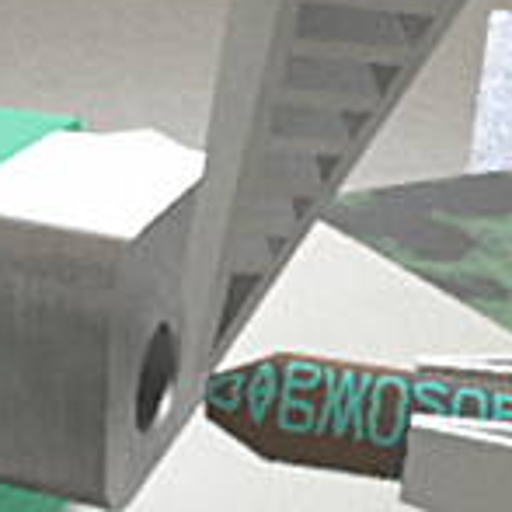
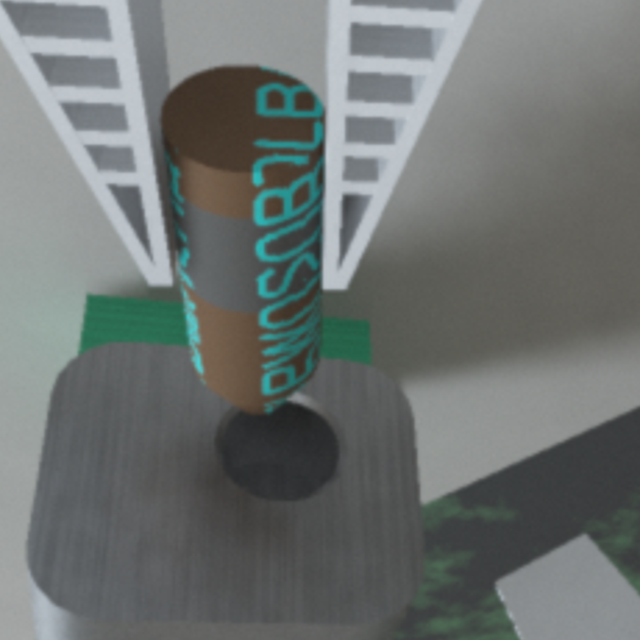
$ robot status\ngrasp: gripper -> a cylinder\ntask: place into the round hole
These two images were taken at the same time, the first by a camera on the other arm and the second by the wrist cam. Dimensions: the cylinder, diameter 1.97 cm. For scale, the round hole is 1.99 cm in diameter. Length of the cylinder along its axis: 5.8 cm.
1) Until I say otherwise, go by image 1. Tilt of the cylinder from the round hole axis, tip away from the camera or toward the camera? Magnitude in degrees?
Toward, 7°
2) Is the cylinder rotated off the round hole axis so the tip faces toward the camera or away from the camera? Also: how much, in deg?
Toward, 7°
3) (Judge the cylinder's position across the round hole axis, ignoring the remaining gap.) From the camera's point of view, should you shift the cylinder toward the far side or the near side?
The near side
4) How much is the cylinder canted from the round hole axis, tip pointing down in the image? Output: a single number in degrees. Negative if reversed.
4
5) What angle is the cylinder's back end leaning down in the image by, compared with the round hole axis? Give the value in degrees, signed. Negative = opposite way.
-4
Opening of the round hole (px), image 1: (159, 378)
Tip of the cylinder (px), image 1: (207, 396)
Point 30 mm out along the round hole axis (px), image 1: (327, 415)
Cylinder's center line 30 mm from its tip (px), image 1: (376, 422)
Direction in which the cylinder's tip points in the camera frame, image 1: [-0.98, -0.16, 0.15]
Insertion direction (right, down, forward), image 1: [-0.94, -0.23, 0.26]
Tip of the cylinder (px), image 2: (258, 395)
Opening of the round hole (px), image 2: (282, 443)
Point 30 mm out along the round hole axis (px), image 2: (307, 333)
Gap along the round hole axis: 7 mm
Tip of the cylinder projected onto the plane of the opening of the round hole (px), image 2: (254, 421)
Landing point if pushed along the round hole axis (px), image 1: (167, 387)
